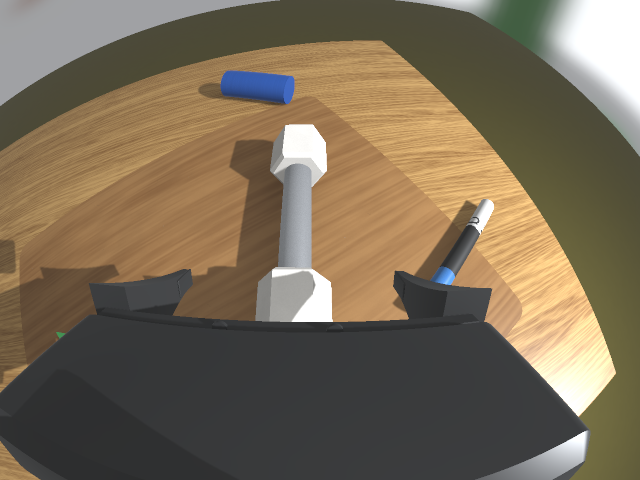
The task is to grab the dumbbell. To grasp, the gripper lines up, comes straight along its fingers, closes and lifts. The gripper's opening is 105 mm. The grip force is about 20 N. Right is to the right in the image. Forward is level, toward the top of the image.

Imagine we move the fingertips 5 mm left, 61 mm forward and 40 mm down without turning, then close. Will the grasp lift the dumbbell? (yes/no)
no

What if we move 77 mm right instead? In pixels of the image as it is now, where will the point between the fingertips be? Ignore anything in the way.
(436, 278)

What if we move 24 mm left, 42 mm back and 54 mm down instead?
(256, 369)
